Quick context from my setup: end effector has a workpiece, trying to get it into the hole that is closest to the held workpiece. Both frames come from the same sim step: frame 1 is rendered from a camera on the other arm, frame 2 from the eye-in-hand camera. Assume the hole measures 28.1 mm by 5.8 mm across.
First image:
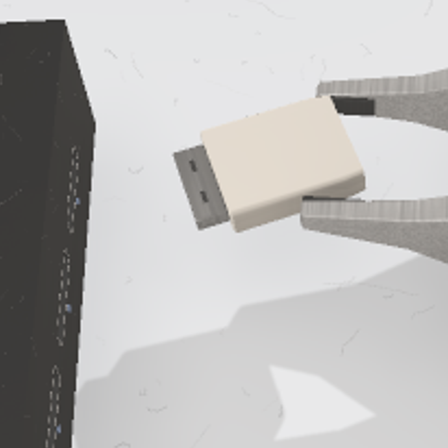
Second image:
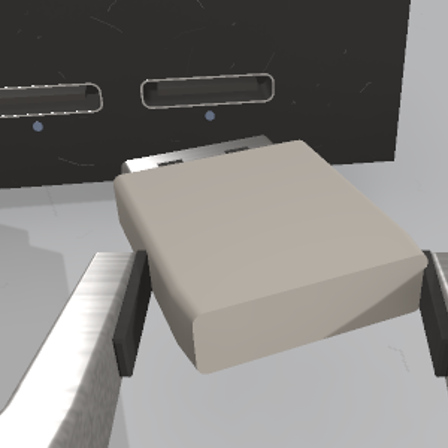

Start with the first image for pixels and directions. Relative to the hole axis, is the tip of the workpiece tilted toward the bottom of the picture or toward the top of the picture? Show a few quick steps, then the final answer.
Tip at [185, 191]
30 mm back along its center line: [285, 160]
If it were straight, that would be at [290, 185]
The difference has a component of 24.7 px toward the top of the picture
At about 3.49 px/mm, that's 24.7 / 3.49 = 7.1 mm
Its tail end leans asin(7.1 / 30) = 14° that way, so its tip points toward the bottom of the picture
So: down
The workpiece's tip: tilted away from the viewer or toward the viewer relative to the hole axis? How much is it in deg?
toward, 8 deg
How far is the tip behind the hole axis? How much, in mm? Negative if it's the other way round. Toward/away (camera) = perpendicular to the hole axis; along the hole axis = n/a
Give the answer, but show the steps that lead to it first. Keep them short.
The first image: tip at [185, 191], hole at [72, 189]
The second image: tip at [197, 159], hole at [208, 91]
Let g be the gap along the axis, d the offset away from the first image's camera, and s the offset downward in the first image
s ≈ 2.6 mm
In the first image it looks 31.1 mm out along the axis: 0.98 g + 0.21 d = 31.1
In the second image it looks 11.7 mm out along the axis: 0.38 g + 0.75 d + 0.53 s = 11.7
Solving: g = 32.3 mm, d = -2.6 mm
So: -2.6
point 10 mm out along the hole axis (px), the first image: [107, 187]
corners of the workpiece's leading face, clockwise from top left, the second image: [119, 161], [267, 133], [268, 158], [124, 187]
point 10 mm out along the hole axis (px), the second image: [211, 109]
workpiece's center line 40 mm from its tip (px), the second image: [287, 275]
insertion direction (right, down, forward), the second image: [-0.14, -0.58, 0.80]
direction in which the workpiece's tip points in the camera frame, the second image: [-0.40, -0.50, 0.77]
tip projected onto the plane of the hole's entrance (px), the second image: [190, 89]
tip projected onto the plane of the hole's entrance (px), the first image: [71, 198]
